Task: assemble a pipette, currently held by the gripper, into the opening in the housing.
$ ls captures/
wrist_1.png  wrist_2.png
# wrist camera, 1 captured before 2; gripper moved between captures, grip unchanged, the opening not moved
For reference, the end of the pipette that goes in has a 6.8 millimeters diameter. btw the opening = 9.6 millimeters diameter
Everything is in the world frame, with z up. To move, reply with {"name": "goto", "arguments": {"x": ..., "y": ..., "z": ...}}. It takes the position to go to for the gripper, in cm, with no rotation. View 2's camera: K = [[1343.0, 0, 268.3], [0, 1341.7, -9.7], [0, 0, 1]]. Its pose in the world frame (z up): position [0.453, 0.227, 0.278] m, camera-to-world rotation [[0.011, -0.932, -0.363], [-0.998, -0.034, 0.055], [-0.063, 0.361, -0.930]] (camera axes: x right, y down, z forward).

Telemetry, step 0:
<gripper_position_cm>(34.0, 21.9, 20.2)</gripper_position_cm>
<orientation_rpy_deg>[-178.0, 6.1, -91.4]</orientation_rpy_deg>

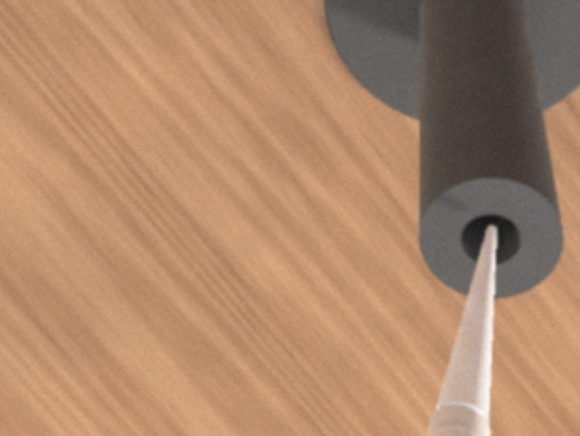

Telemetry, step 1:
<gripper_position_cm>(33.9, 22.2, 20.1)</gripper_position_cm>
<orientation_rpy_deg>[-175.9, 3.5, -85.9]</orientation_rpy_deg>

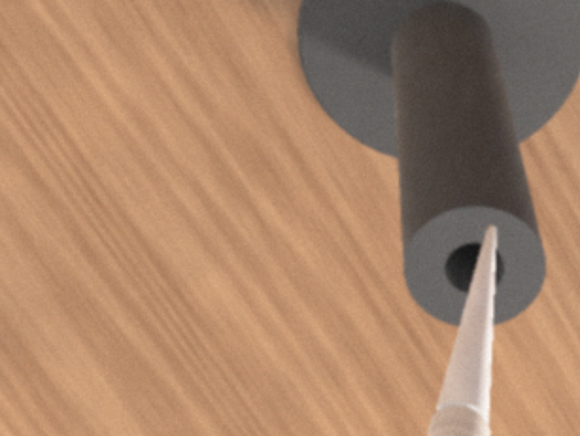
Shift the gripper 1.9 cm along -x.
{"name": "goto", "arguments": {"x": 32.0, "y": 22.2, "z": 20.1}}
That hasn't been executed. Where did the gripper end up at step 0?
(34.0, 21.9, 20.2)
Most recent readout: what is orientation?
[-175.9, 3.5, -85.9]
